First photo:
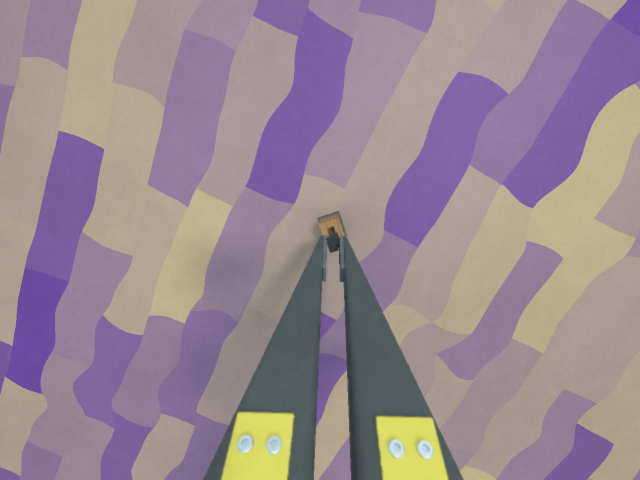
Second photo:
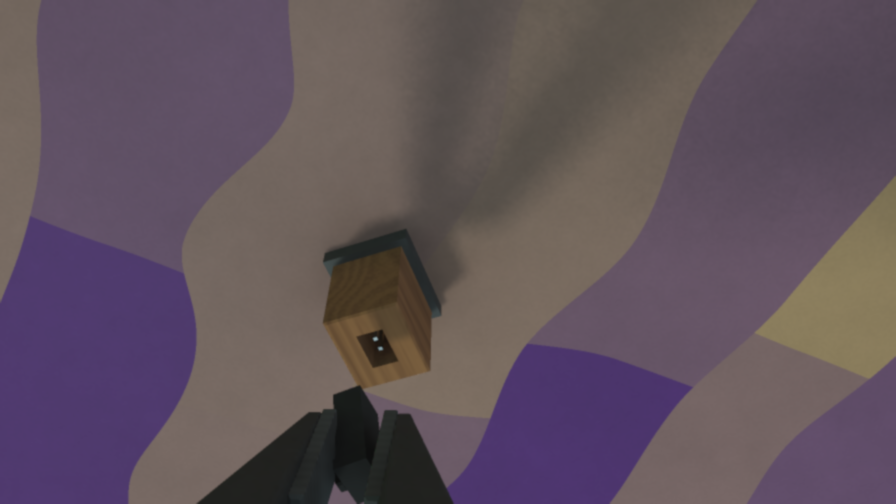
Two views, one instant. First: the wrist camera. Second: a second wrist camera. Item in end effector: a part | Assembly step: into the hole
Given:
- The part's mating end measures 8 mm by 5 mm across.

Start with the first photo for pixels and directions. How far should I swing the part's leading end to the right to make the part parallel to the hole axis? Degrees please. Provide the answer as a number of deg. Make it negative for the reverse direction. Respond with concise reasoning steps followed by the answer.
Leading end at (335, 238)
10 mm back along its center line: (333, 242)
If it were straight, that would be at (335, 242)
The difference has a component of 2.2 px to the left
At about 1.57 px/mm, that's 2.2 / 1.57 = 1.4 mm
Its tail end leans asin(1.4 / 10) = 8° that way, so its leading end points to the right
=> -8
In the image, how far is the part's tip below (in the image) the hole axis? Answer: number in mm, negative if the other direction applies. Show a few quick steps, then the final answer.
Leading end at (335, 238), hole at (331, 232)
Gap along the axis ≈ 15.0 mm
Pushed straight in, it lands at (335, 233)
Its miss has a component of 0.9 px toward the bottom of the picture
Scale that way ≈ 1.34 px/mm
Offset = 0.9 / 1.34 = 0.7 mm
=> 0.7
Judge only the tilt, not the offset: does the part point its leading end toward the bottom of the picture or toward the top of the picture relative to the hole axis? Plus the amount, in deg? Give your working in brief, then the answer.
Leading end at (335, 238)
10 mm back along its center line: (333, 242)
If it were straight, that would be at (335, 242)
The difference has a component of 0.5 px toward the top of the picture
At about 1.51 px/mm, that's 0.5 / 1.51 = 0.3 mm
Its tail end leans asin(0.3 / 10) = 2° that way, so its leading end points toward the bottom of the picture
=> 2 degrees down
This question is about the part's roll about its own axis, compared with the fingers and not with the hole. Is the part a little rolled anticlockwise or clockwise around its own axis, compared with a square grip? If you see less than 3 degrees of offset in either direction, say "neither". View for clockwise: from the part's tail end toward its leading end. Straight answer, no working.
Anticlockwise
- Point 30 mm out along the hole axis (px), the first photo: (331, 243)
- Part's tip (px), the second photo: (355, 403)
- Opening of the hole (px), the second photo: (377, 349)
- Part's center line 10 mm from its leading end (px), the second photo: (359, 447)
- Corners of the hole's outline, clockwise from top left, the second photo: (355, 336), (382, 329), (398, 361), (372, 368)
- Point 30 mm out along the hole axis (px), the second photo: (365, 473)
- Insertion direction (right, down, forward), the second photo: [0.00, -0.56, 0.83]
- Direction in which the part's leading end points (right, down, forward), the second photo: [-0.14, -0.59, 0.80]
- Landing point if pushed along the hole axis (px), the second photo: (362, 346)
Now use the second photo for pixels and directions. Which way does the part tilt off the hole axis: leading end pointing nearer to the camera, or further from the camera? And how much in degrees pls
1 degree nearer
